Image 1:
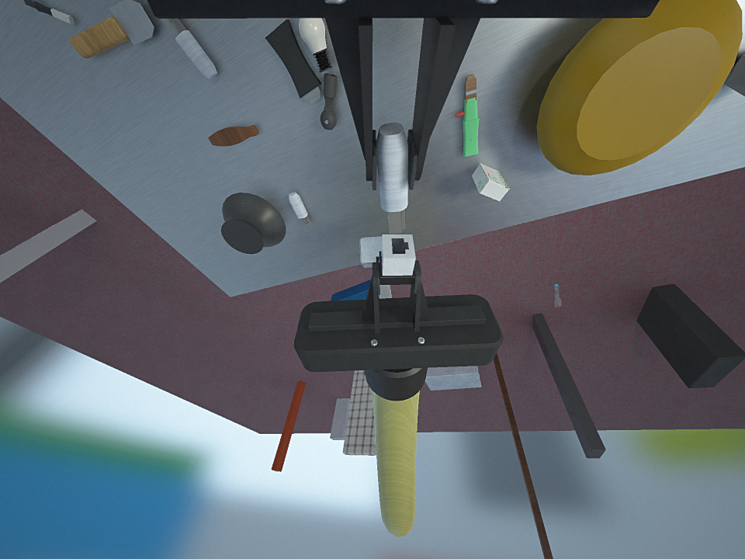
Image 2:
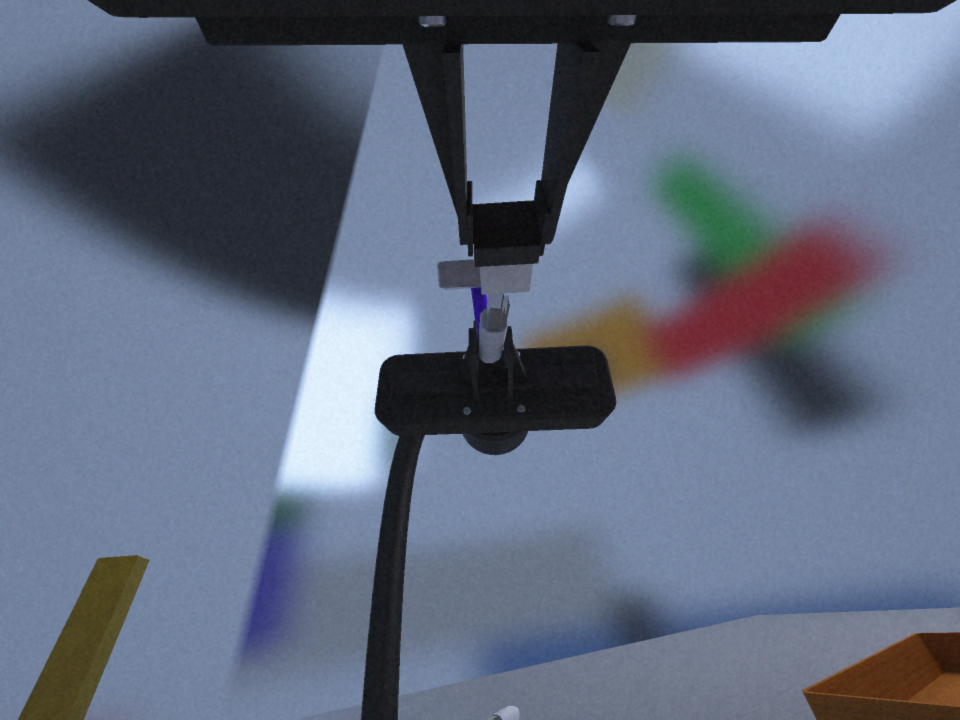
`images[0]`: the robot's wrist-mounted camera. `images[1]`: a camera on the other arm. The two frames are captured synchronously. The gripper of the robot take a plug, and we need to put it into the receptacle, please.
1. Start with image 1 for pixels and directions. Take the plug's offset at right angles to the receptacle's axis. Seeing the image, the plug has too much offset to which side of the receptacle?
The left
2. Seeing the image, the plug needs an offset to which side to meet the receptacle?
The right
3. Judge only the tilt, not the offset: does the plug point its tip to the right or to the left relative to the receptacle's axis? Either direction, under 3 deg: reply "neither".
Right
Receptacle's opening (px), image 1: (398, 245)
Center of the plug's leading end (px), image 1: (395, 226)
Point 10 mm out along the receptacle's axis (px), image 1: (399, 233)
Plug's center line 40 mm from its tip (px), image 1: (391, 152)
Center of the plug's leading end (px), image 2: (497, 299)
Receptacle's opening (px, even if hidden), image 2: (504, 274)
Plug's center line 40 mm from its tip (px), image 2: (490, 346)
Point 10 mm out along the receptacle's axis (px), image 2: (503, 291)
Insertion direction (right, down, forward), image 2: [-0.05, -0.46, -0.88]
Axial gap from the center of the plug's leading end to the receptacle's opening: 14.5 mm
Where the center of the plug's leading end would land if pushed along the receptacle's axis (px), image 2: (496, 276)
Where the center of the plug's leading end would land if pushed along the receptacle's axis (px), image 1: (393, 245)
